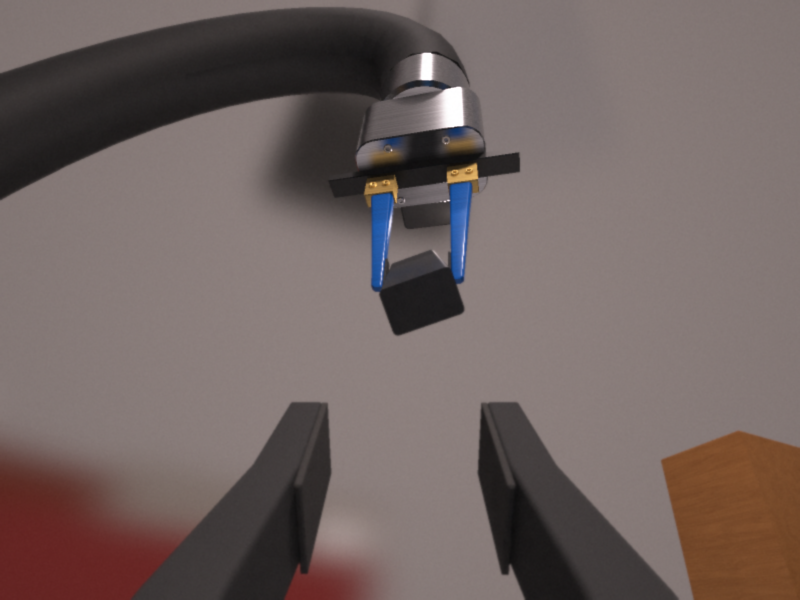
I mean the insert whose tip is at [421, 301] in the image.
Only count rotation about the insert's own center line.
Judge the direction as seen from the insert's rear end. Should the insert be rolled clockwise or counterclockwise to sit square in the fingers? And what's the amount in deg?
Counterclockwise, 13°

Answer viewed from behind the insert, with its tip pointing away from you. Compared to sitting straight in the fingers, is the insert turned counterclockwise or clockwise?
Clockwise
